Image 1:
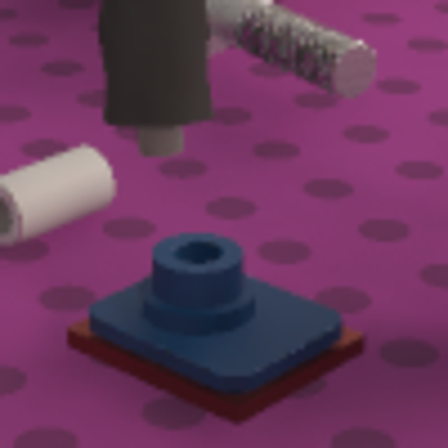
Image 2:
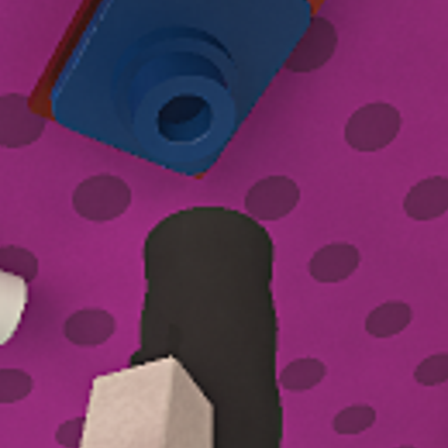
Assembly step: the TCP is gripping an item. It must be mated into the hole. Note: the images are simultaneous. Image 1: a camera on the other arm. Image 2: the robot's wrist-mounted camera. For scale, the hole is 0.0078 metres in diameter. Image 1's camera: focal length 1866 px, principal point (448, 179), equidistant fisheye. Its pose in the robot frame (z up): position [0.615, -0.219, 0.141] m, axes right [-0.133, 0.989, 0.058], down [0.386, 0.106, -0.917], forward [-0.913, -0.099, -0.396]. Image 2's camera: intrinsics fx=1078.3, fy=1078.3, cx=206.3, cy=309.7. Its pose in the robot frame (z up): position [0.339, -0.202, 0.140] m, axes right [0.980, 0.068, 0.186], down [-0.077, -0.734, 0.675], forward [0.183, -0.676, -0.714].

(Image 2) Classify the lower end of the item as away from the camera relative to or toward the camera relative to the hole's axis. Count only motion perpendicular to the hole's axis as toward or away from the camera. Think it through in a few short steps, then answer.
Image 2: leading end at (208, 224), hole at (185, 120)
Image 1: leading end at (160, 152), hole at (197, 252)
Let g be the gap along the axis, d the offset away from image 2's camera, and s the offset to the right in image 2
s ≈ -1.2 mm
In image 2 it looks 13.7 mm out along the axis: 0.57 g + 0.82 d + 0.01 s = 13.7
In image 1 it looks 14.9 mm out along the axis: 0.9 g - 0.02 d - 0.43 s = 14.9
Solving: g = 16.1 mm, d = 5.5 mm
So: Away
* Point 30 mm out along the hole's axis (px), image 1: (199, 68)
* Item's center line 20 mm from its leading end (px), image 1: (153, 20)
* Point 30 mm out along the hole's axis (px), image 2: (229, 260)
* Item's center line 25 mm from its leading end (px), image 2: (208, 377)
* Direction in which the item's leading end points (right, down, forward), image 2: [0.00, -0.75, 0.66]
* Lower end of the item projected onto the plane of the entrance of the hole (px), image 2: (187, 154)
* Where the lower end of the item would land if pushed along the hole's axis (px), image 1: (161, 249)
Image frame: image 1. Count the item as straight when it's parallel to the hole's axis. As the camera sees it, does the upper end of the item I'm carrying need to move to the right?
Yes
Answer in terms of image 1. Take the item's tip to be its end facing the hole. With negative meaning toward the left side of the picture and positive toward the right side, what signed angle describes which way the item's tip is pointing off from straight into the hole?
+3°
